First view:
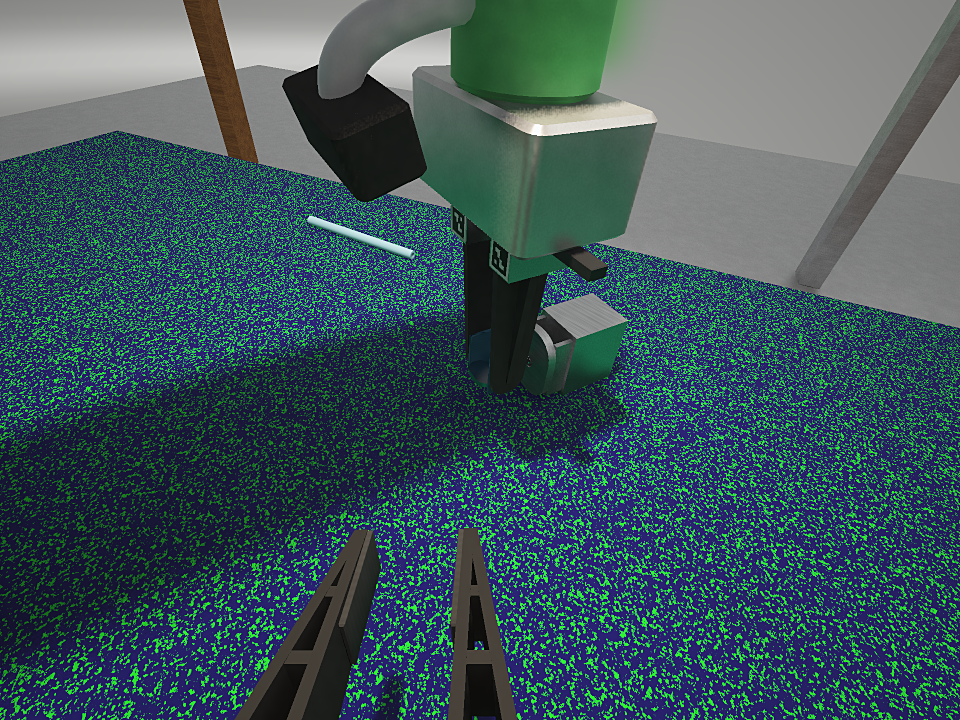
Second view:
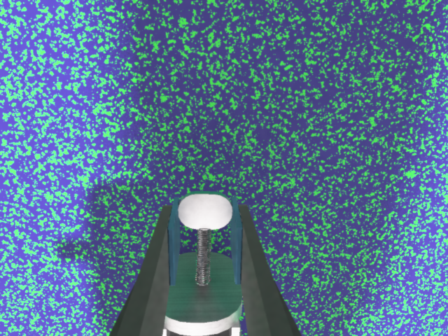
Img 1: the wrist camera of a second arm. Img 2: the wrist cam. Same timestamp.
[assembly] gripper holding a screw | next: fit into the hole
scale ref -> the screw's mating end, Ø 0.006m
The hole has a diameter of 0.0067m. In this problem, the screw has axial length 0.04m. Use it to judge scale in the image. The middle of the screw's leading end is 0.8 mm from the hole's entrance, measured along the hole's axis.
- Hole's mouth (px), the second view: (202, 279)
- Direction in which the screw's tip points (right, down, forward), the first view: [0.88, -0.27, 0.39]
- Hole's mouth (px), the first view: (528, 361)
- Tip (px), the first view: (528, 359)
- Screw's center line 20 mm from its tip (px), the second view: (204, 239)
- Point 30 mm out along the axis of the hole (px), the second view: (202, 215)
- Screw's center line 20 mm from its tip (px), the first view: (501, 367)

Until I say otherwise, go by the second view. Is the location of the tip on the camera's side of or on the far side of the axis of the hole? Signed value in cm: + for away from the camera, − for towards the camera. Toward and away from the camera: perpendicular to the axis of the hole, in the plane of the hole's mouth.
-0.3

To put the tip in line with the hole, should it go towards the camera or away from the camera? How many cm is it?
0.3 cm away

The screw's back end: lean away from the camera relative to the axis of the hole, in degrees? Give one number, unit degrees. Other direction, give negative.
0
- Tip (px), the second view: (202, 281)
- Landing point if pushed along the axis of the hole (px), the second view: (202, 283)
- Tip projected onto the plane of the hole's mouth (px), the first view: (529, 358)

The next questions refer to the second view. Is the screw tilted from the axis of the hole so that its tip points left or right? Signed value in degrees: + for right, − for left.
-2
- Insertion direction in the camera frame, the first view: [0.86, -0.29, 0.41]
